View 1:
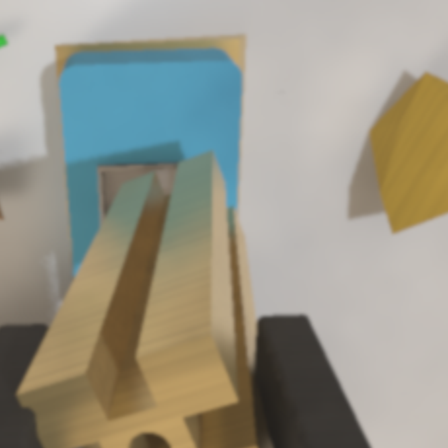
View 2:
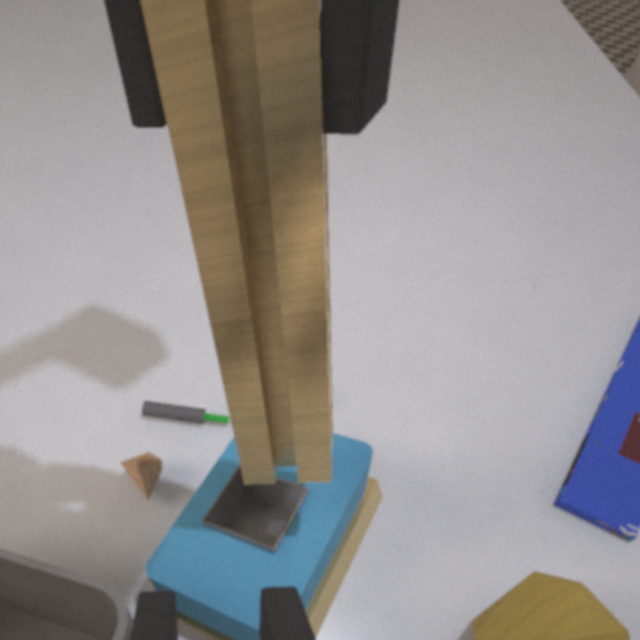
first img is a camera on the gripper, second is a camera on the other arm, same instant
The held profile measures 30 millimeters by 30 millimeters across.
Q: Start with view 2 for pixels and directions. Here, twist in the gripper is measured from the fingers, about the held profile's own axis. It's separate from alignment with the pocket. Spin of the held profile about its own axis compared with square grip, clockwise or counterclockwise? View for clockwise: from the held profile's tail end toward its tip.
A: counterclockwise
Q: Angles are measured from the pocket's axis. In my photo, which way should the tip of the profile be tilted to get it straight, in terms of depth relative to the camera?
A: Away from the camera
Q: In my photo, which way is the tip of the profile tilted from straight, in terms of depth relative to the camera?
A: Toward the camera
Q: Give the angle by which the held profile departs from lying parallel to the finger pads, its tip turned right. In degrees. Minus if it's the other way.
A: 7
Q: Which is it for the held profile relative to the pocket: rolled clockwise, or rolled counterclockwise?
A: counterclockwise
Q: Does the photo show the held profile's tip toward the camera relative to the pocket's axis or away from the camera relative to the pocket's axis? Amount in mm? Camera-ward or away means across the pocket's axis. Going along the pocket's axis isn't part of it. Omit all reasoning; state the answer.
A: away, 3.3 mm
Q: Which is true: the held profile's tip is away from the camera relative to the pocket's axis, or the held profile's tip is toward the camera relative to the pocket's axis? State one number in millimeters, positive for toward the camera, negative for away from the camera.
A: -3.3
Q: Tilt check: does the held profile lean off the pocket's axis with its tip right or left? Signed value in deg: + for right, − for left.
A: 4
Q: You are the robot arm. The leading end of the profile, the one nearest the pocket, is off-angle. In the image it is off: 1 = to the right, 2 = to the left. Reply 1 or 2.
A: 1
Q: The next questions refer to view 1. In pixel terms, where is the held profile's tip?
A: (184, 210)
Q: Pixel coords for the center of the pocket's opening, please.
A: (146, 210)
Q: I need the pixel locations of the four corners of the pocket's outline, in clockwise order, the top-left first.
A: (101, 171), (189, 168), (188, 247), (105, 250)
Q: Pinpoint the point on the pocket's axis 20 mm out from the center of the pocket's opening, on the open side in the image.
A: (148, 233)
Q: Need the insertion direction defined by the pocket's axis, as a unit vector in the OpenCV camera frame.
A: [-0.03, -0.44, 0.90]
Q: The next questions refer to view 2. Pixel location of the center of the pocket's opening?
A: (255, 504)
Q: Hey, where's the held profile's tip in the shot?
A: (290, 454)
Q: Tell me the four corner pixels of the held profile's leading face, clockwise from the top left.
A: (254, 431), (333, 426), (331, 481), (244, 484)
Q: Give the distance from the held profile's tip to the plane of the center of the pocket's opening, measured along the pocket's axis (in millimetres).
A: 24.7 mm
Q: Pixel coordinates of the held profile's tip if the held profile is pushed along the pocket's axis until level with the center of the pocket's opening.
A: (290, 495)
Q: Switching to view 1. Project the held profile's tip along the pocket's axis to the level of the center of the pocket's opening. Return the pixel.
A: (177, 183)
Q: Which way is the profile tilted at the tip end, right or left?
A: Right
